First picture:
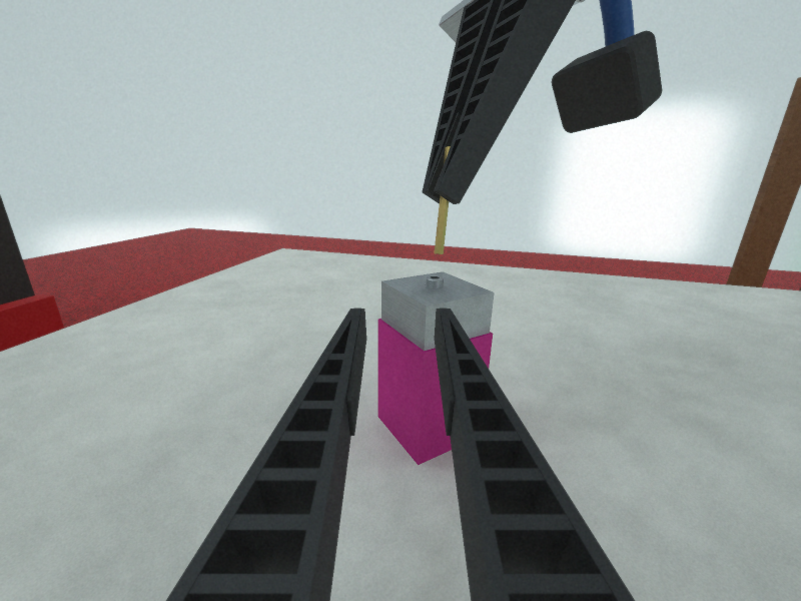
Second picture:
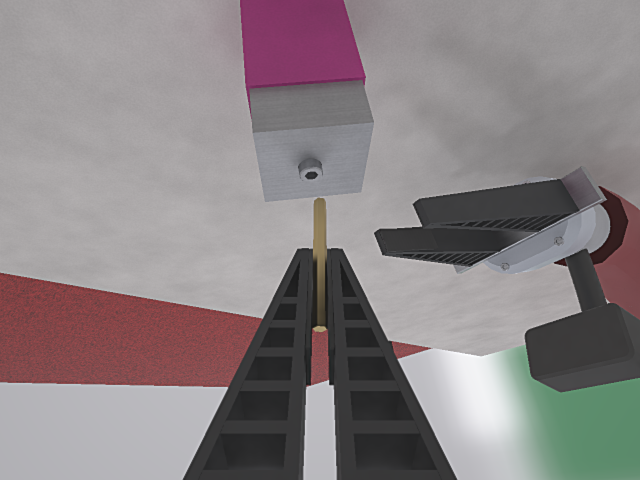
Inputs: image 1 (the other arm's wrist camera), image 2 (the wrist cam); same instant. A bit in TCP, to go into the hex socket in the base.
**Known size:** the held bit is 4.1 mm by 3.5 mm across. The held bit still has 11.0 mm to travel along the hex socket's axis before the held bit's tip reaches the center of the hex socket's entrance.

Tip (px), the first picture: (438, 254)
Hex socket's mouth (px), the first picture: (434, 277)
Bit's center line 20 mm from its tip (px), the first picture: (443, 207)
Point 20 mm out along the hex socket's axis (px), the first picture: (437, 233)
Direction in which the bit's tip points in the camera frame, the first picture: [-0.09, 0.99, 0.15]
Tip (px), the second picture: (319, 201)
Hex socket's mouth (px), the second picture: (311, 175)
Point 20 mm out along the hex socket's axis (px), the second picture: (319, 225)
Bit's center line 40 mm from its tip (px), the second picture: (319, 312)
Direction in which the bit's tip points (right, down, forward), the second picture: [0.00, -0.78, 0.63]
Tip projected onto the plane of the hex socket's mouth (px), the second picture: (315, 174)
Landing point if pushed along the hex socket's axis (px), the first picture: (437, 278)

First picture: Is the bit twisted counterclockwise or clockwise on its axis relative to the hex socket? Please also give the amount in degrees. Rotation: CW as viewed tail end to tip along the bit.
Clockwise, 11°

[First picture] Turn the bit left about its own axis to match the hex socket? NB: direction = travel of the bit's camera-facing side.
No

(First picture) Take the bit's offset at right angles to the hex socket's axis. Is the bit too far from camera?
No

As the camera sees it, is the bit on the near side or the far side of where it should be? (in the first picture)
the near side

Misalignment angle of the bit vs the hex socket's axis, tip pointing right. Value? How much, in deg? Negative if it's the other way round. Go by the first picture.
-3

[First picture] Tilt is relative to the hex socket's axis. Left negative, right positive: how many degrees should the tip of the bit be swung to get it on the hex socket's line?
3°

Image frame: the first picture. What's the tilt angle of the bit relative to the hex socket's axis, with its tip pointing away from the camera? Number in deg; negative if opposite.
-12

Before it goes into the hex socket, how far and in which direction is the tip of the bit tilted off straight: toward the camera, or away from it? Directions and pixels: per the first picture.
12° toward the camera
